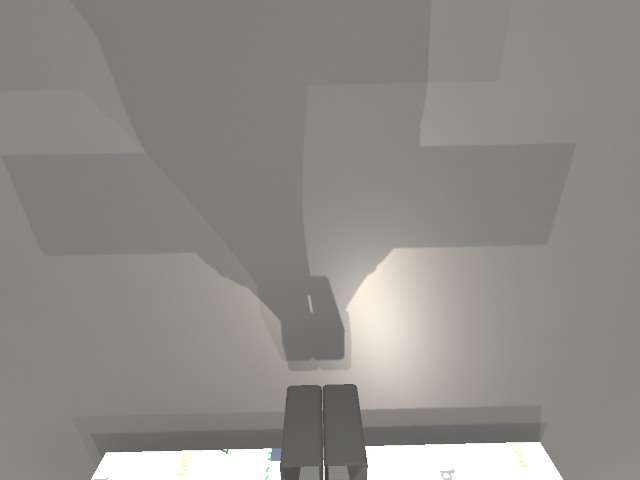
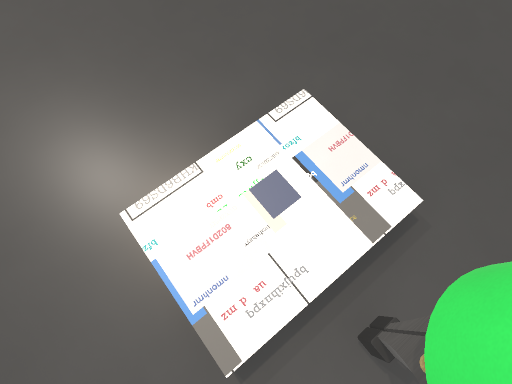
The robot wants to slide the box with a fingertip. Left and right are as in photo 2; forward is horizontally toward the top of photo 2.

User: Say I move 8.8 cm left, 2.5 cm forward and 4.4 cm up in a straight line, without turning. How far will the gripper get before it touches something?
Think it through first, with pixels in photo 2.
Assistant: Path of the gripper's tip: [375, 335] to [213, 284]
Height above the table: 1.1 cm to 5.5 cm
Nothing is in the way.
Answer: All the way
